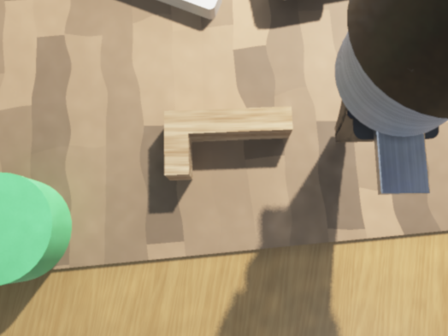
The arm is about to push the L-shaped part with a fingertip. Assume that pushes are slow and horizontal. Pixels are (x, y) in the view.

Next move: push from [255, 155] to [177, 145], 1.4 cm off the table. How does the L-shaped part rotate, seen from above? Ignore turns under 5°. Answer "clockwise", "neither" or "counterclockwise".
clockwise
